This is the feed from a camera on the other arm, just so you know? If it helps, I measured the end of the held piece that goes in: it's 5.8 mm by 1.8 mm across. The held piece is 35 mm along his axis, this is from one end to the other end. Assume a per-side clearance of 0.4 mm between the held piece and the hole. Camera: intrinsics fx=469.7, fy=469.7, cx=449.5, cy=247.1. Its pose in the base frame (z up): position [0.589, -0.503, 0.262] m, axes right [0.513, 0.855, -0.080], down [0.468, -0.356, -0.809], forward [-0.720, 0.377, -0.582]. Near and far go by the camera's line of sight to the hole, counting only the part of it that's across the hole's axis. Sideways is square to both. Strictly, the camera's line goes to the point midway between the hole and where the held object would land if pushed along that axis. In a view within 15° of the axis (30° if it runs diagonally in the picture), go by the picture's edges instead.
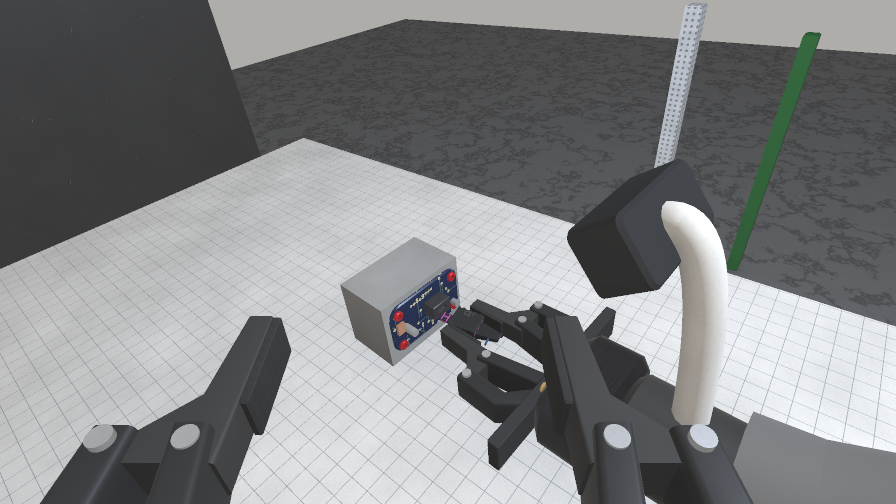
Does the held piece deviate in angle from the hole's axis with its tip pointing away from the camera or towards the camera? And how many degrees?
towards, 14°
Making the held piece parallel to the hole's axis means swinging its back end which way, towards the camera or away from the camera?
towards
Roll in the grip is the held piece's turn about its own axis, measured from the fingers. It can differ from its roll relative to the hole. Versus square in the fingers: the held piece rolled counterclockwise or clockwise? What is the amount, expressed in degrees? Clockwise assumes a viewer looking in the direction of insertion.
Hard to tell from this view: somewhere between 20° clockwise and 23° counterclockwise. I'd look again from closer, or from another side.
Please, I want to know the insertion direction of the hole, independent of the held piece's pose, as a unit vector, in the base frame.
[-0.96, -0.28, 0.00]
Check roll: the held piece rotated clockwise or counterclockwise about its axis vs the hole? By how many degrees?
Hard to tell from this view: probably between 25° clockwise and 17° counterclockwise. I'd look again from closer, or from another side.
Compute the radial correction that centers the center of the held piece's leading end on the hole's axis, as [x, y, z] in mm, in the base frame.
[-1.0, 3.5, 1.2]
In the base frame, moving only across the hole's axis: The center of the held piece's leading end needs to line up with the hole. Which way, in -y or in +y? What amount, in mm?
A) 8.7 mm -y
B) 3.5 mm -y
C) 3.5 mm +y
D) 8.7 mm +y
C
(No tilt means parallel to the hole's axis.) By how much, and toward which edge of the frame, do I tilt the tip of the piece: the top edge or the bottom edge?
9° toward the top edge
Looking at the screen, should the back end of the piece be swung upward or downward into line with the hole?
downward
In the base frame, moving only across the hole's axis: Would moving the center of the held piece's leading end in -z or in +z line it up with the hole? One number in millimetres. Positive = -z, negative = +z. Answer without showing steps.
-1.2
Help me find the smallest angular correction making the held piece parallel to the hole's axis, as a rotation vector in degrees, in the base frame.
[2, -6, -16]
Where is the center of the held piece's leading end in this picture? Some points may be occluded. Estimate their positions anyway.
(442, 316)
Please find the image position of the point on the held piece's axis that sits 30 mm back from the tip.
(490, 334)
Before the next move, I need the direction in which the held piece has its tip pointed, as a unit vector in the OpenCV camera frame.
[-0.89, -0.29, 0.34]
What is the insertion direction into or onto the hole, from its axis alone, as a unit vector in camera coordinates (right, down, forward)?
[-0.73, -0.35, 0.58]
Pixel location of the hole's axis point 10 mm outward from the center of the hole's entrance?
(455, 316)
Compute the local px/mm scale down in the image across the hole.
1.7
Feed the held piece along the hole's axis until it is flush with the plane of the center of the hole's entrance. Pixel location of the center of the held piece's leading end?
(438, 313)
